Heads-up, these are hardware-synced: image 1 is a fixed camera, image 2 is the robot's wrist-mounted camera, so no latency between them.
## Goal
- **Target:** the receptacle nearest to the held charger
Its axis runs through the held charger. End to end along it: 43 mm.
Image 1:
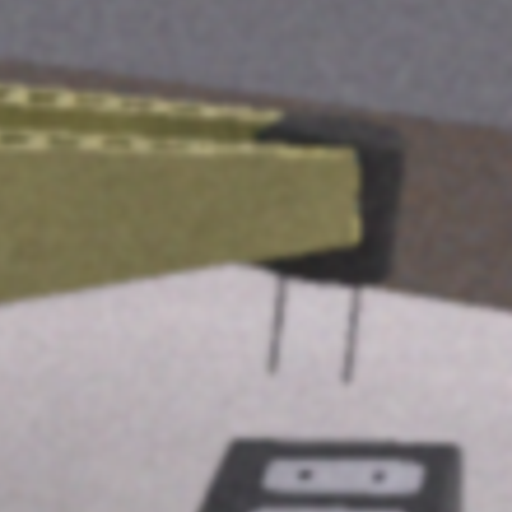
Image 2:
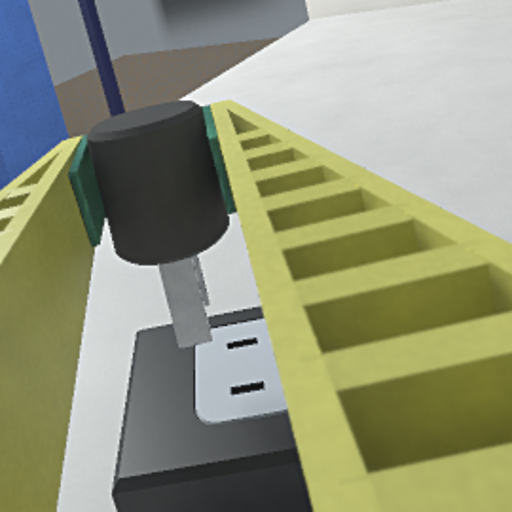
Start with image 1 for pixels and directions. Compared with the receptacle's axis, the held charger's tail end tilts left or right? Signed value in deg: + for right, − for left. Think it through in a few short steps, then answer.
Tip at [309, 374]
30 mm back along its center line: [329, 201]
If it were straight, that would be at [308, 200]
The difference has a component of 20.9 px right
At about 5.96 px/mm, that's 20.9 / 5.96 = 3.5 mm
Its tail end leans asin(3.5 / 30) = 7° that way, so its tip points left
Final answer: +7
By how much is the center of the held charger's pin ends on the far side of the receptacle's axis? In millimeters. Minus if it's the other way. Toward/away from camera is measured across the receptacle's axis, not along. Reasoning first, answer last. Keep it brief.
Image 1: tip at [309, 374], receptacle at [342, 475]
Image 2: tip at [195, 324], receptacle at [244, 364]
Let g be the gap along the axis, d the offset away from image 1's camera, and s the offset to the right in image 1
s ≈ -5.4 mm
In image 1 it looks 17.2 mm out along the axis: 0.97 g + 0.25 d = 17.2
In image 2 it looks -7.3 mm across the axis (right is positive): -1.0 d + 0.01 s = -7.3
Solving: g = 15.9 mm, d = 7.2 mm
Final answer: +7.2
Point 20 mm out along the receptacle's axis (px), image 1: [341, 360]
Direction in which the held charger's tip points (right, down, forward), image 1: [-0.12, 0.93, 0.33]
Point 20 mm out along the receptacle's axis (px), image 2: [222, 281]
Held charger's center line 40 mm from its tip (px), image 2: [146, 128]
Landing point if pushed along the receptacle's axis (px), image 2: [214, 393]
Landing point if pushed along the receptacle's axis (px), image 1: [310, 465]
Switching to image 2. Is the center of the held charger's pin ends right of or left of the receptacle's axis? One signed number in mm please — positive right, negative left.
-7.5
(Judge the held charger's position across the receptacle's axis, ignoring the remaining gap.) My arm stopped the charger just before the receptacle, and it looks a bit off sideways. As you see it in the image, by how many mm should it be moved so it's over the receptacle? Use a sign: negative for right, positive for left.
-7.5 mm
